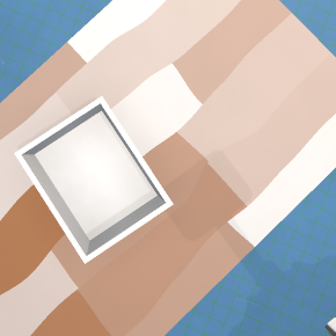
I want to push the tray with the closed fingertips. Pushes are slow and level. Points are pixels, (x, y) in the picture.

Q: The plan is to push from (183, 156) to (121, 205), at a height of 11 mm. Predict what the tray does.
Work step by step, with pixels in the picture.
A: In the picture, it goes mostly left.
The center of mass is at (95, 176).
The push's line passes below the center of mass.
Pushing left, below the center of mass, turns it clockwise.
Answer: It slides, and turns clockwise by about 40° (seen from above).
